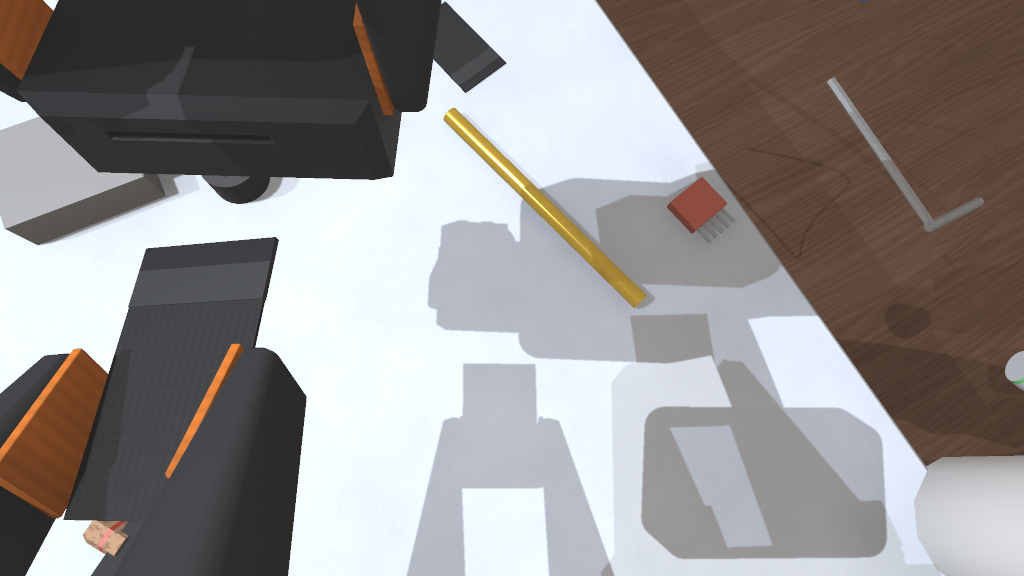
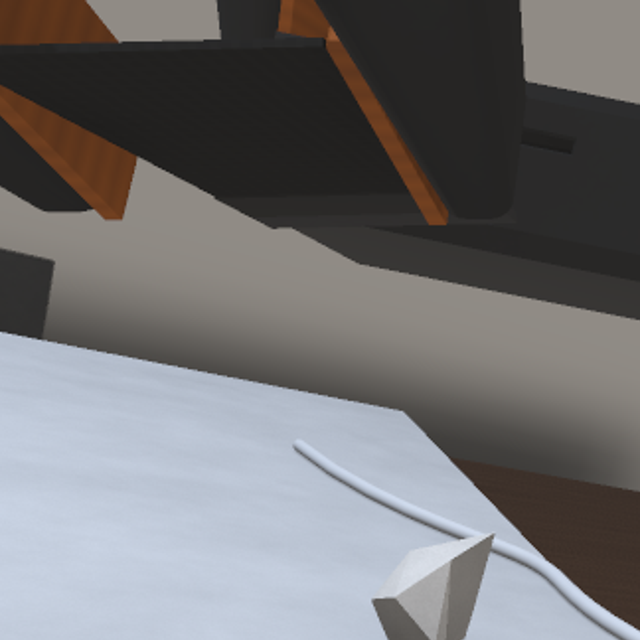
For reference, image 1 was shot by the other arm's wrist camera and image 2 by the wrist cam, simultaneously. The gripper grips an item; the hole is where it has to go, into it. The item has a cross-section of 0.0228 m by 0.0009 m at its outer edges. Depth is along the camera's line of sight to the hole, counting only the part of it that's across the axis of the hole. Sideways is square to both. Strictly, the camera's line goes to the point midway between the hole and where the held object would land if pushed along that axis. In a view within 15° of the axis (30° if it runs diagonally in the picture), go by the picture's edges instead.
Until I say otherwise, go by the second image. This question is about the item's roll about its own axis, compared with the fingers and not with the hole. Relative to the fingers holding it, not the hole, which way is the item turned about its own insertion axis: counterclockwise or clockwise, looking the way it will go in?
Counterclockwise
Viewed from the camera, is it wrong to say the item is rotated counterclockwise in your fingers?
No
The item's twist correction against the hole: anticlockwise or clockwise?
The twist correction is clockwise.
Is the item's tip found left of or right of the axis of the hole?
left
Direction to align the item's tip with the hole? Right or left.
right
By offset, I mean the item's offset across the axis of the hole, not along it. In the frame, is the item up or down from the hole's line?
It's down from the line in the frame.
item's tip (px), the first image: [211, 244]
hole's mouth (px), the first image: [189, 137]
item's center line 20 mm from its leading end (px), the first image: [178, 369]
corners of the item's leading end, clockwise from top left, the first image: [146, 248], [275, 236], [278, 239], [150, 251]
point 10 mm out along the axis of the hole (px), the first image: [171, 197]
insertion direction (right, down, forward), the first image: [0.03, -0.91, 0.41]
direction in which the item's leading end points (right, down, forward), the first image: [0.03, -0.91, 0.41]
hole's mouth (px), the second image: [459, 123]
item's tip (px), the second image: [394, 220]
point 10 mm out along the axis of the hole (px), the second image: [423, 87]
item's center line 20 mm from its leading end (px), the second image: [292, 152]
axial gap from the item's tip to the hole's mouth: 10 mm
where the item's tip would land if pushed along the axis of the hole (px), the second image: [434, 247]
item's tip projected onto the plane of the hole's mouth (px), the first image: [226, 187]
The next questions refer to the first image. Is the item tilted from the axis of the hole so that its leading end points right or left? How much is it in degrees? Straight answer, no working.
0°
